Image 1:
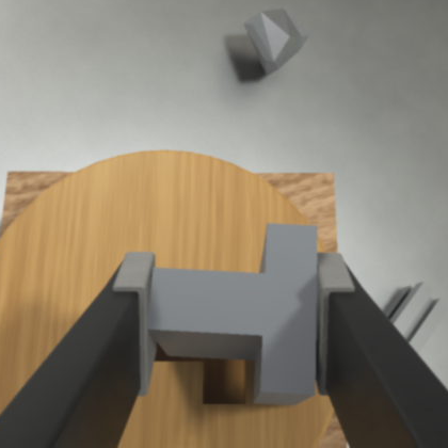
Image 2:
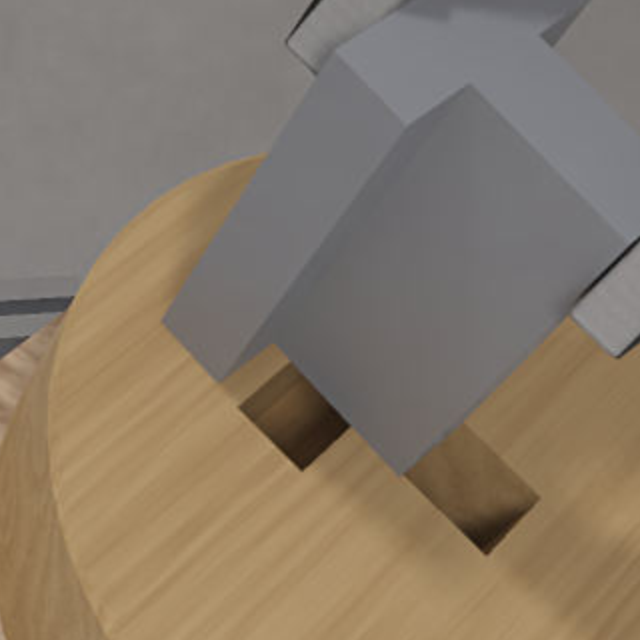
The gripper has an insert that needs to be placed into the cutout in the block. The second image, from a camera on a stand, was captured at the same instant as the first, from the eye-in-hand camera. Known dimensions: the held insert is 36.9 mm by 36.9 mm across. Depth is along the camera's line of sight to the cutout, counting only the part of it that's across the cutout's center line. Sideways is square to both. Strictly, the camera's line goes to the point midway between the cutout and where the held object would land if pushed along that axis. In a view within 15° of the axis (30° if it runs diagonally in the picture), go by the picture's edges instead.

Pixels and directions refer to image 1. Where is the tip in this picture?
(233, 335)

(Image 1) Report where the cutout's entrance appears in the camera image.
(181, 336)

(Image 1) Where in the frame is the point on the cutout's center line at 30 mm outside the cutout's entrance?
(174, 322)

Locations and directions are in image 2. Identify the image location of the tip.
(337, 354)

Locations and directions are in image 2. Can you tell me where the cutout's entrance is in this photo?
(415, 430)

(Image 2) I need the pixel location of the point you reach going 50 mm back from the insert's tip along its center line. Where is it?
(512, 141)

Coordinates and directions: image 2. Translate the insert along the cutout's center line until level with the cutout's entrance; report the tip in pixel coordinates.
(336, 355)

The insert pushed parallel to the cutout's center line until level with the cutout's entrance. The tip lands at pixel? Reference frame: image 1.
(233, 335)

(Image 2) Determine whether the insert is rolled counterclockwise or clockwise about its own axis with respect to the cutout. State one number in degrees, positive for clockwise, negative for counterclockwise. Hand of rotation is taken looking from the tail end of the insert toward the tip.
3

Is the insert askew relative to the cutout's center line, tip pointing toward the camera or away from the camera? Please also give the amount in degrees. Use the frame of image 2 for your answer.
0°

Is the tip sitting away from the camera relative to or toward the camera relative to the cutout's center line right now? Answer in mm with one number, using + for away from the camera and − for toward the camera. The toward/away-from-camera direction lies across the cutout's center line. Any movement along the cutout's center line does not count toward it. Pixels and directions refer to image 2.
1.0

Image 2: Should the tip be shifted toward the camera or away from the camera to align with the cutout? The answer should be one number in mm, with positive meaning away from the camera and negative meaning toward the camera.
-1.0

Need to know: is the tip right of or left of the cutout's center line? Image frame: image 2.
left

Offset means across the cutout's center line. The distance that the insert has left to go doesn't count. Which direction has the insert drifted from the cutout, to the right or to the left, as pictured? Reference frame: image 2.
It has drifted to the left.

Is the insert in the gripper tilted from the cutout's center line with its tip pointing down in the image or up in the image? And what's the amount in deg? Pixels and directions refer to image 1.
0°

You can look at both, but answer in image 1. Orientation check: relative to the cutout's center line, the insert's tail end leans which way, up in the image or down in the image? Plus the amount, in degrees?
0°
